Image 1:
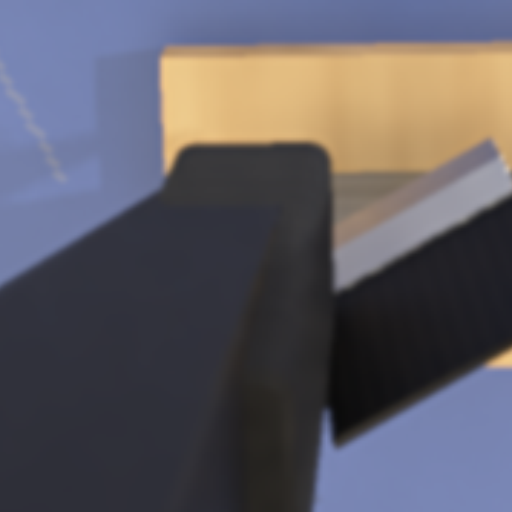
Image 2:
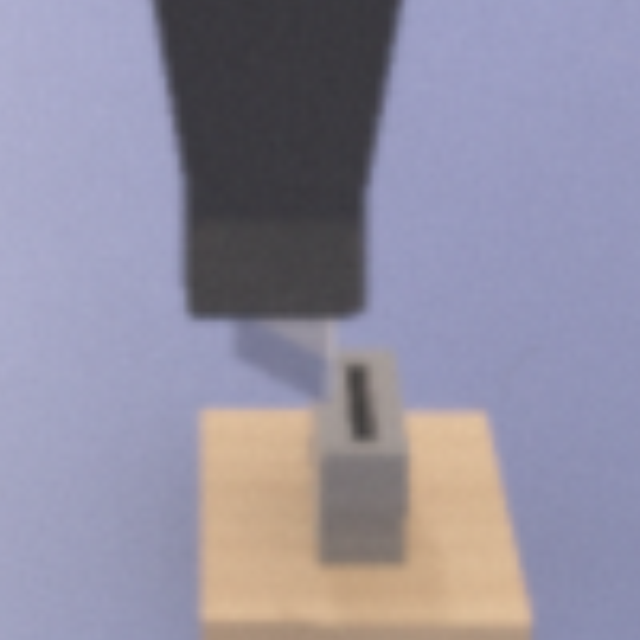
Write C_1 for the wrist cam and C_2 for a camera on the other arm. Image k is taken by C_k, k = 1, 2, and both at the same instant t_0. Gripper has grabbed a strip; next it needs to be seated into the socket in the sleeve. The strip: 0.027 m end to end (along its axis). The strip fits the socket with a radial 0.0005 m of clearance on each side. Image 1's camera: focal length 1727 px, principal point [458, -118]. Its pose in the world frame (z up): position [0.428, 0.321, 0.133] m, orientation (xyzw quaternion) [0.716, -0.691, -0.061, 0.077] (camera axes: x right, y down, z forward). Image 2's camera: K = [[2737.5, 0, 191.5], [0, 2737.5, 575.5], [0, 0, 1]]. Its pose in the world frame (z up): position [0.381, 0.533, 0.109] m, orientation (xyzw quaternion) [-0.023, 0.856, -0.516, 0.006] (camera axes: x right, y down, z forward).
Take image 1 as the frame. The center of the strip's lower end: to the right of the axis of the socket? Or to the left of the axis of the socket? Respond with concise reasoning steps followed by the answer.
Tip at [400, 195], socket at [424, 267]
Gap along the axis ≈ 2.6 mm
Pushed straight in, it lands at [401, 182]
Its miss has a component of 24.7 px left
Scale that way ≈ 13.6 px/mm
Offset = 24.7 / 13.6 = 1.8 mm
Answer: Left

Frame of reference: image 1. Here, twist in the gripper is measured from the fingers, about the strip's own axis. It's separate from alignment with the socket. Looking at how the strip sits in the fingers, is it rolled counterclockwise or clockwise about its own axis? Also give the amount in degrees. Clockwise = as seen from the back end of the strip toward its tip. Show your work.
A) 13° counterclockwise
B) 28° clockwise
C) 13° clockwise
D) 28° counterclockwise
Across its tip, its midline runs from [306, 248] to [494, 142]
Square in the fingers, that would run from [292, 201] to [507, 188]
So it's rolled about 28° counterclockwise
Answer: D

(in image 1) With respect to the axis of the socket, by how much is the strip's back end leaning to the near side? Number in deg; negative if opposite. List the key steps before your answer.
Tip at [400, 195]
20 mm back along its center line: [436, 320]
If it were straight, that would be at [396, 319]
The difference has a component of 1.5 px to the far side
At about 15.43 px/mm, that's 1.5 / 15.43 = 0.1 mm
Its back end leans asin(0.1 / 20) = 0° that way
Answer: 0

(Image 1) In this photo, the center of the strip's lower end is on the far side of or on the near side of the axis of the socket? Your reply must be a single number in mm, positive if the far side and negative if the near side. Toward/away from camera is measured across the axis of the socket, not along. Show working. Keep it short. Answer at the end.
Image 1: tip at [400, 195], socket at [424, 267]
Image 2: tip at [281, 378], socket at [359, 400]
Let g be the gap along the axis, d the offset away from image 1's camera, and s the offset to the right in image 1
s ≈ -1.8 mm
In image 1 it looks -5.1 mm out along the axis: 0.4 g + 0.91 d + 0.02 s = -5.1
In image 2 it looks 1.5 mm out along the axis: 0.91 g + 0.02 d + 0.41 s = 1.5
Solving: g = 2.6 mm, d = -6.7 mm
Answer: -6.7

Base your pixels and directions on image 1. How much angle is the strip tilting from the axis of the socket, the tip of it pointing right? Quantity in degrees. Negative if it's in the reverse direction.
-7

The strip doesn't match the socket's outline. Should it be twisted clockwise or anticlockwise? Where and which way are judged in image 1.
clockwise

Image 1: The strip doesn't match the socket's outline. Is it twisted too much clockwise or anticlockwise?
anticlockwise
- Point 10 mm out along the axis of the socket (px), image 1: [424, 328]
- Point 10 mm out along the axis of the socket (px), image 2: [364, 290]
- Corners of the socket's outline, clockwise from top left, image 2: [343, 361], [365, 362], [376, 441], [353, 440]
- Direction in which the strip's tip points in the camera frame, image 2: [-0.02, 0.93, 0.36]
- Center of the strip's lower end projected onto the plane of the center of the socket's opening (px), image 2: [280, 407]

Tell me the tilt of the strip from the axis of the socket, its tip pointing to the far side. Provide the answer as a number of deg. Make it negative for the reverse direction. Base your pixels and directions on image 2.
-7

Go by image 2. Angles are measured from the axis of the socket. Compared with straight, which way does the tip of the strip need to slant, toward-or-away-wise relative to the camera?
Away from the camera
